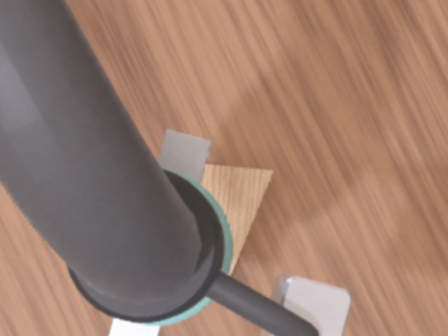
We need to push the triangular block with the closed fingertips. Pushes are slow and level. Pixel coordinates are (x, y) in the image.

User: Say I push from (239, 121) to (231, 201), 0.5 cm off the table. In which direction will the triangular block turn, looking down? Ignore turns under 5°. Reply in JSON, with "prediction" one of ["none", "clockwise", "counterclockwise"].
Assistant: {"prediction": "none"}
